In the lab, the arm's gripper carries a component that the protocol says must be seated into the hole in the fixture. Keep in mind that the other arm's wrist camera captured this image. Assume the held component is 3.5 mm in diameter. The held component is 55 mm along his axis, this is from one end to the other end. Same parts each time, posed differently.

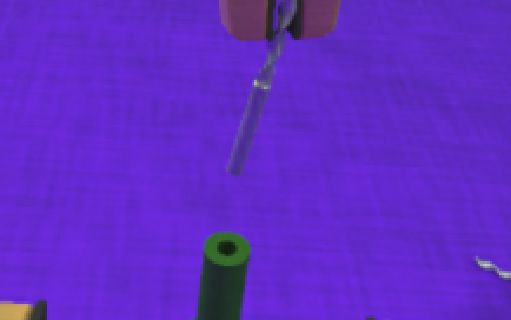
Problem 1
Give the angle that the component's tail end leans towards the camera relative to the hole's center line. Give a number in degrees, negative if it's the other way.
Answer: -3
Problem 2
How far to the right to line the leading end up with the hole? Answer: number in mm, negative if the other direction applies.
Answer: 0.6
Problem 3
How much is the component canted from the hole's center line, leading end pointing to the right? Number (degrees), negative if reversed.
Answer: -8
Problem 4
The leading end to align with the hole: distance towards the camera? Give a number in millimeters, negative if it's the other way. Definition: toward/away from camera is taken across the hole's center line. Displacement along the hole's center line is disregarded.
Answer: 1.6
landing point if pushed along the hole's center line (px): (225, 242)
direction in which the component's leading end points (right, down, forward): [-0.26, 0.75, 0.60]

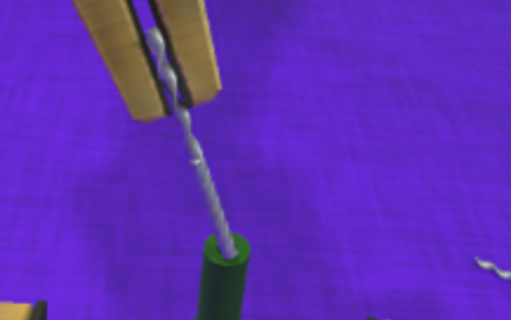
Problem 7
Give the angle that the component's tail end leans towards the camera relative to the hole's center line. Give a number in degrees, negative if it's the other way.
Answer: -19
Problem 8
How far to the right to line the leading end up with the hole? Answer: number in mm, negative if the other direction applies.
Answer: -1.0
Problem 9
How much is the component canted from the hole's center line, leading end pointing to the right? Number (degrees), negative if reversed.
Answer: 24
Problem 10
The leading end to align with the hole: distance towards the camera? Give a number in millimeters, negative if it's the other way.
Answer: -3.2
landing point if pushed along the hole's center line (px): (230, 259)
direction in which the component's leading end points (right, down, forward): [0.29, 0.89, 0.34]

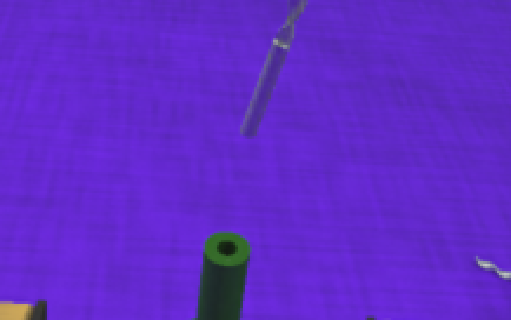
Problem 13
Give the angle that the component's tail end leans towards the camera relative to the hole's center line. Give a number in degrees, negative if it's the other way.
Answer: -2
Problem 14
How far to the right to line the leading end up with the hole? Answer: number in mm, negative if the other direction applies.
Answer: -1.2
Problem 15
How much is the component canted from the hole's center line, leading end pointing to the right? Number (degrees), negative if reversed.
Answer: -10
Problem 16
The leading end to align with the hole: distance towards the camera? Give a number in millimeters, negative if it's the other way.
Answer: 0.4
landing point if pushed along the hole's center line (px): (232, 247)
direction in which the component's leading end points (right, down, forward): [-0.29, 0.73, 0.62]

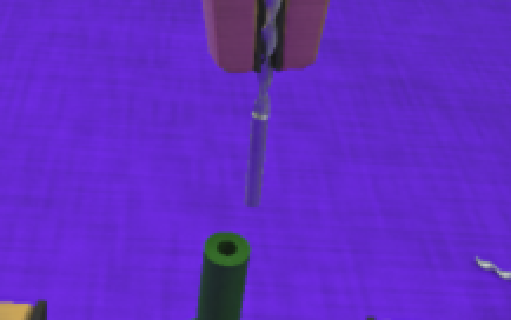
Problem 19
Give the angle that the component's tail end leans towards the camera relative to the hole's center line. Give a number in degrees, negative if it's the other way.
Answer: -2
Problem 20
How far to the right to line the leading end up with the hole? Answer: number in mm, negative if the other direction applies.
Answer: -4.1
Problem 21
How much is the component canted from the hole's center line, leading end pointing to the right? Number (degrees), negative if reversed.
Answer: 2
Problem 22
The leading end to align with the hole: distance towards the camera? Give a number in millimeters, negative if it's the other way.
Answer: -2.6
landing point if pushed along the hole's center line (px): (244, 259)
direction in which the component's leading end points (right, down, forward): [-0.08, 0.78, 0.62]

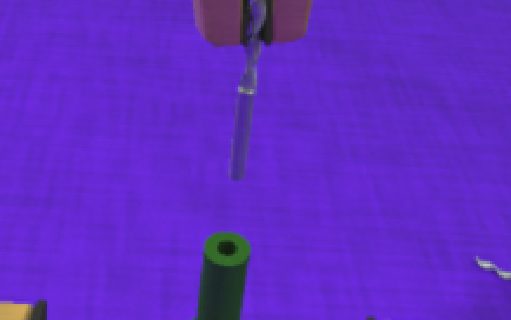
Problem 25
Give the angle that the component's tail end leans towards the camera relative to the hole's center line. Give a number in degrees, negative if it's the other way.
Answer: 0
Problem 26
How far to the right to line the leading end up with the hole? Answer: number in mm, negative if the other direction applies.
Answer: 0.0
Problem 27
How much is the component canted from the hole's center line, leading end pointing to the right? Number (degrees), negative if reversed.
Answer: 0
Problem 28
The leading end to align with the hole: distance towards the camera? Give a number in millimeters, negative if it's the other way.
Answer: 0.0
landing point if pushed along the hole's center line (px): (227, 248)
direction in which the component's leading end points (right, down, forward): [-0.11, 0.75, 0.65]

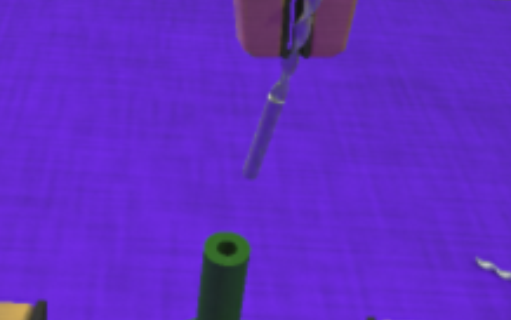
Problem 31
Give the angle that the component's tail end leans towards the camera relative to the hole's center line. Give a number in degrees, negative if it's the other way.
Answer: 6
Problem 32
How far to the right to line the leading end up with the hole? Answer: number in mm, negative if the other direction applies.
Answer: -2.8
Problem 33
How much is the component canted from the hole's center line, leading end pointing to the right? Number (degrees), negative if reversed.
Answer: -8
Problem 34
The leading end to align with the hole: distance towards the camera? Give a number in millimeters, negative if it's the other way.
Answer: 0.9
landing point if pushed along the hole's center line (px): (239, 246)
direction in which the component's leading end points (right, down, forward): [-0.24, 0.66, 0.71]

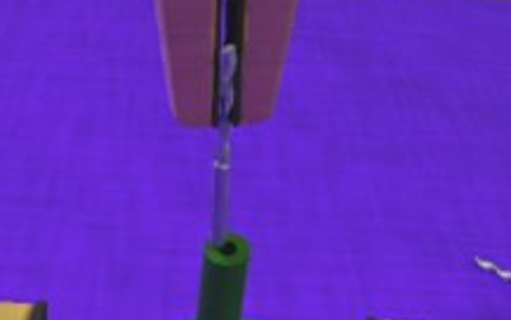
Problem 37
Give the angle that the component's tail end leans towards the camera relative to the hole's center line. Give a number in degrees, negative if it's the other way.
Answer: 1
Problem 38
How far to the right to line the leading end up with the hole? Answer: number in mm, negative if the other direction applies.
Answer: 2.4
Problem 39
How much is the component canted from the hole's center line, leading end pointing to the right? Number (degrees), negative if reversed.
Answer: 2
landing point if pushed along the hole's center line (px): (216, 247)
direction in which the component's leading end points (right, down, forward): [-0.07, 0.75, 0.66]

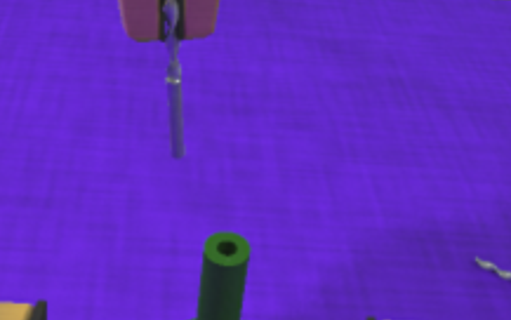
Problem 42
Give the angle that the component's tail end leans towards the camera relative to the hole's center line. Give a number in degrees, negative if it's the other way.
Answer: 1
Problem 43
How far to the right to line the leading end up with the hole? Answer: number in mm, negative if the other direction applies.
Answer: 13.8
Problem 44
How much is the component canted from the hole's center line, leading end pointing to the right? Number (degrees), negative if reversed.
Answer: 5
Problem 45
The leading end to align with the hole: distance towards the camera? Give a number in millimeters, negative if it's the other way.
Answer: 29.0
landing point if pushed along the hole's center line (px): (177, 156)
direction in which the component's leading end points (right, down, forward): [-0.02, 0.74, 0.67]
